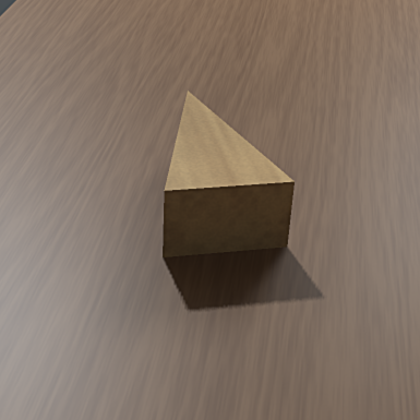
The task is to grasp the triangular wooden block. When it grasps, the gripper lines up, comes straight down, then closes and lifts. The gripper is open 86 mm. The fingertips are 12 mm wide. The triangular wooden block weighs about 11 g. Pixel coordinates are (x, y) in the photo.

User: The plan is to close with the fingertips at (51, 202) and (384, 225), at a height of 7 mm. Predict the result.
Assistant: It's held firmly, and lifts cleanly.
